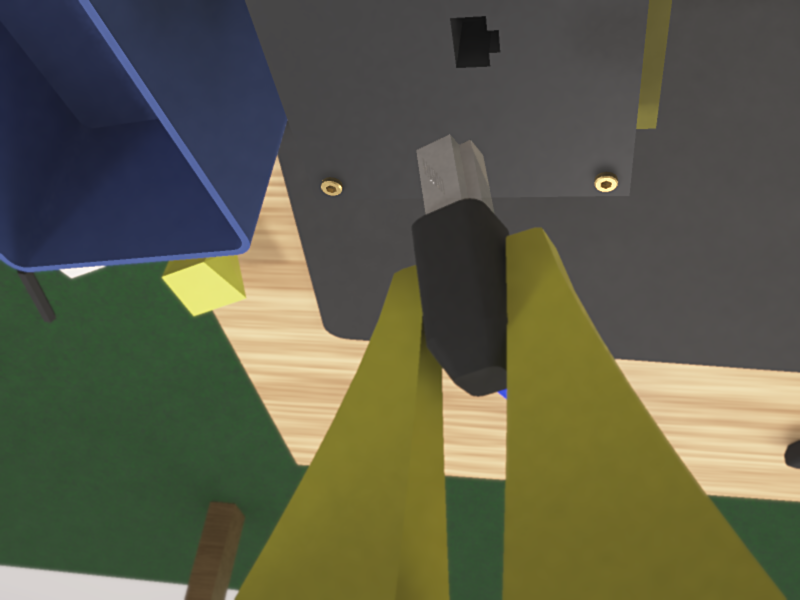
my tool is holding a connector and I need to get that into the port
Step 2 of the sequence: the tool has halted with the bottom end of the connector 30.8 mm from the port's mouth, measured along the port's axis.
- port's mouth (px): [470, 42]
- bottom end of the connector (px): [448, 159]
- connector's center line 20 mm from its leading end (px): [464, 253]
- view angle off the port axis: 38 degrees
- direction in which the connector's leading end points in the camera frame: [-0.09, -0.85, 0.51]
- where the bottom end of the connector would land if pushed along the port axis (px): [463, 46]
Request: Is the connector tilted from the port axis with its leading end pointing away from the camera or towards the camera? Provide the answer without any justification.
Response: towards
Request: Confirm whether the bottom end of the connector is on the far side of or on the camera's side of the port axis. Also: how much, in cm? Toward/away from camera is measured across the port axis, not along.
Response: 0.10 cm to the far side
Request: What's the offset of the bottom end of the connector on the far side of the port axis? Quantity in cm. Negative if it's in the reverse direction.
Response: 0.10
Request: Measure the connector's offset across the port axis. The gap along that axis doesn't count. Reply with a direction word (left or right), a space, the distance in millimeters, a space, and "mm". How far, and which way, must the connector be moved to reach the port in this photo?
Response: right 1.3 mm
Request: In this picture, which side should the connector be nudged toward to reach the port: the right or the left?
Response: It should be nudged toward the right.
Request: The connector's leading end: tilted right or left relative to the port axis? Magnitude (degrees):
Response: 13 degrees left
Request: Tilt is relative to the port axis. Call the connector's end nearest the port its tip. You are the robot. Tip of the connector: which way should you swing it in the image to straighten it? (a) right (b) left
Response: a
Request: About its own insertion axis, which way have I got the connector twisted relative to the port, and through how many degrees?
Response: Counterclockwise, through 21 degrees.
